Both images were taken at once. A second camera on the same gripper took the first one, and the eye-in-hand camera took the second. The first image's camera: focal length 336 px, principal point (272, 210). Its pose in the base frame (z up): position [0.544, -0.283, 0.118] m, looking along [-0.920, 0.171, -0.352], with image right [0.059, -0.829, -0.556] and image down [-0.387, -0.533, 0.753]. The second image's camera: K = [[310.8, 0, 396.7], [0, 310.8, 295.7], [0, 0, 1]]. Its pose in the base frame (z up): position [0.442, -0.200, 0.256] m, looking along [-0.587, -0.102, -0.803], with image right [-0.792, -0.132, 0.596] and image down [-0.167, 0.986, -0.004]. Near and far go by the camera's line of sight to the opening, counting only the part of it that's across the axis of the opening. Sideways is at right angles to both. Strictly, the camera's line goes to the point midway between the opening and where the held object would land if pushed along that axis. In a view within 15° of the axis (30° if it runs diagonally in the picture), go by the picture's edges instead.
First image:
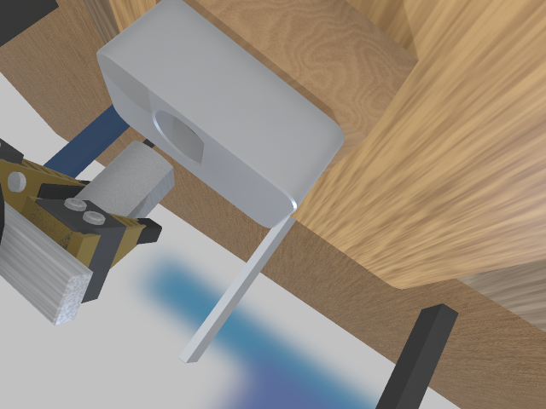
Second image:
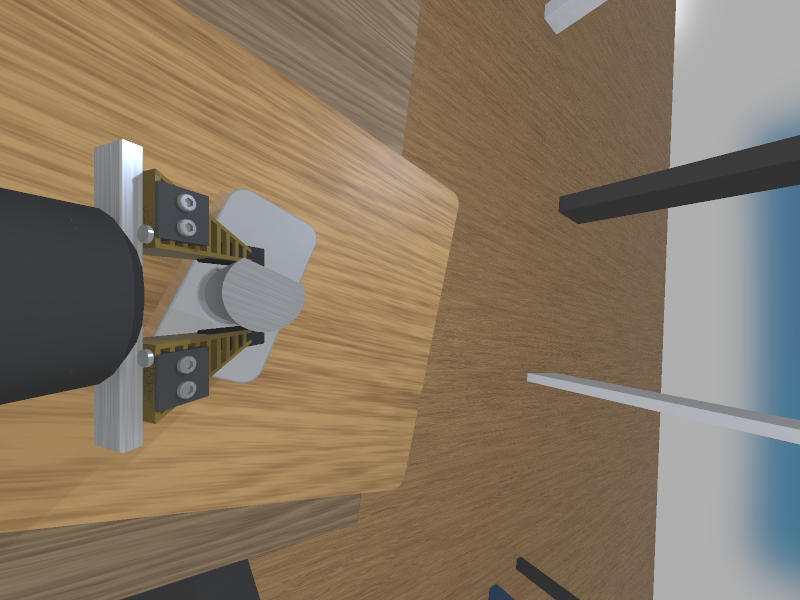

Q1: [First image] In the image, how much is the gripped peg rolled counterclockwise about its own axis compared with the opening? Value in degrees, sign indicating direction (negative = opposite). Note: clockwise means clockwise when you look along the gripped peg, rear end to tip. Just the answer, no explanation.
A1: 0
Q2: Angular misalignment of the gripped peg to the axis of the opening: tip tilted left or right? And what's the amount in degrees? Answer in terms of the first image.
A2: 0°
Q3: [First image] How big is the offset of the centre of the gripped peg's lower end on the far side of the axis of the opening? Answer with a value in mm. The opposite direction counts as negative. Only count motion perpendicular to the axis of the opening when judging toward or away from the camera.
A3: -1
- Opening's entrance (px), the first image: (182, 140)
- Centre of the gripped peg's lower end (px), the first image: (159, 165)
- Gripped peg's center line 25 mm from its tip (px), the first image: (118, 208)
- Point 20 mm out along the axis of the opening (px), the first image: (153, 172)
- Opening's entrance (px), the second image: (233, 294)
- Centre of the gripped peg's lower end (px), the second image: (237, 293)
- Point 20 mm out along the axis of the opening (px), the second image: (240, 294)
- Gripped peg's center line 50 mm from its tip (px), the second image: (261, 292)
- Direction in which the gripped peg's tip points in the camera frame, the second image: [-0.60, 0.00, 0.80]
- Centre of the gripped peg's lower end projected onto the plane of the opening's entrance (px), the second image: (231, 294)
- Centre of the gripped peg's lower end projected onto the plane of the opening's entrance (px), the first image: (183, 140)
